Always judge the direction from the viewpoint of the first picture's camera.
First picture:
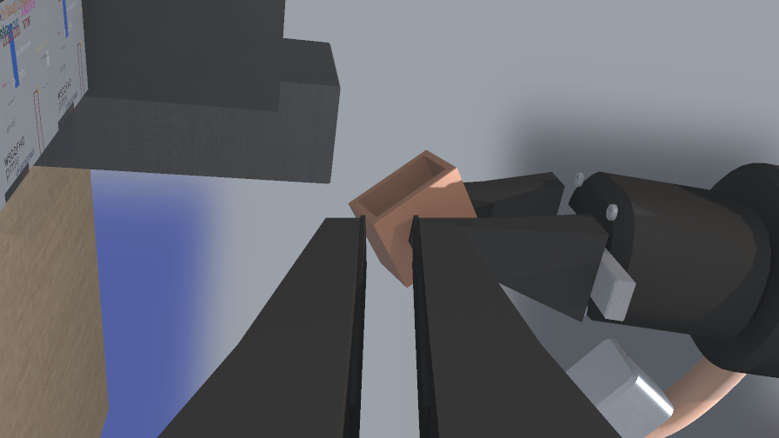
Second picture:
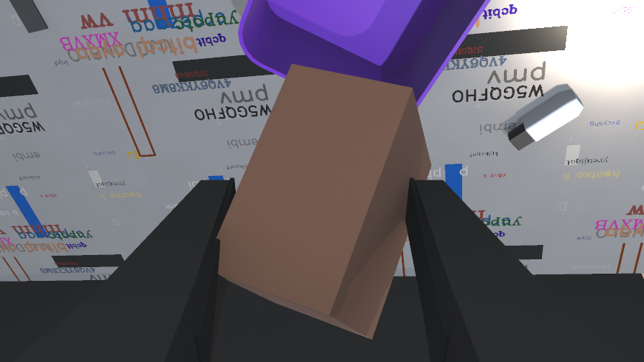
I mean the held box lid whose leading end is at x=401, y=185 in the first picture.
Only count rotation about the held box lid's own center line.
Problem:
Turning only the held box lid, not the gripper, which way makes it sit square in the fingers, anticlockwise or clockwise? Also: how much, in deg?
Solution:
22° clockwise
